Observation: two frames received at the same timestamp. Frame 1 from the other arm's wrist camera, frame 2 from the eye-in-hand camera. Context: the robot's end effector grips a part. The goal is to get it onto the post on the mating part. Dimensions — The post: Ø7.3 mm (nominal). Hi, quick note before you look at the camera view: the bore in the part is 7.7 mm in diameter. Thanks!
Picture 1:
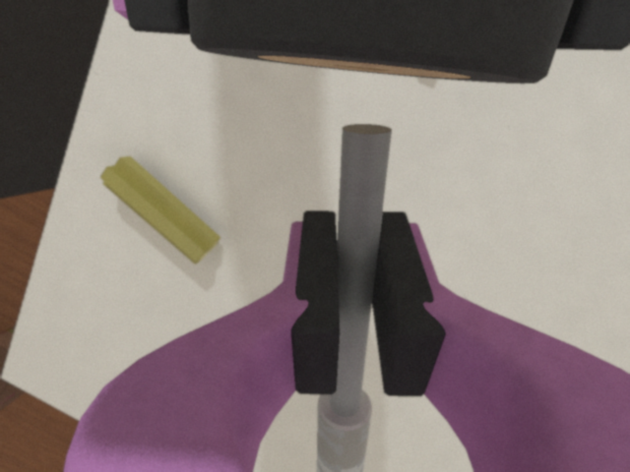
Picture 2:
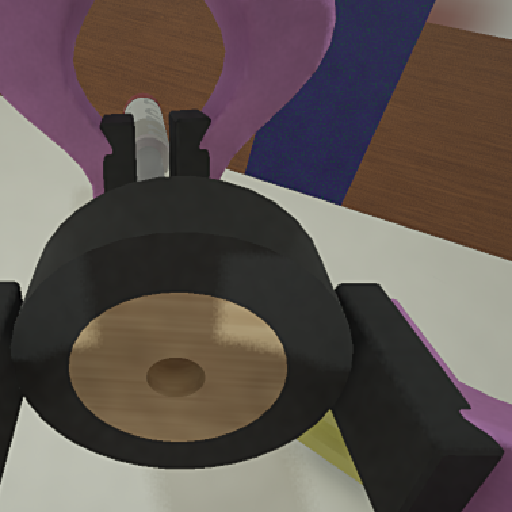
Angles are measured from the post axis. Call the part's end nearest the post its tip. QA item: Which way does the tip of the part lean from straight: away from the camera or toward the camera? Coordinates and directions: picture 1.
The tip leans 4.7° toward the camera.
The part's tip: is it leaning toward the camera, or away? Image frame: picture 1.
toward
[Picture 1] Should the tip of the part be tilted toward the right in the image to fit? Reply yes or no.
yes
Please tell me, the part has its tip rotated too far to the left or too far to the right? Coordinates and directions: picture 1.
Too far to the left.
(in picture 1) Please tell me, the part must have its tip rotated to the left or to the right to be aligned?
To the right.
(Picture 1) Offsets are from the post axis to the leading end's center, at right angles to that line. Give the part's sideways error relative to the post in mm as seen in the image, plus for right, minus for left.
-1.3 mm
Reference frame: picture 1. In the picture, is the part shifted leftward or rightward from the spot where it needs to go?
It's shifted leftward.
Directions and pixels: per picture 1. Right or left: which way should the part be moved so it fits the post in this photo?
right
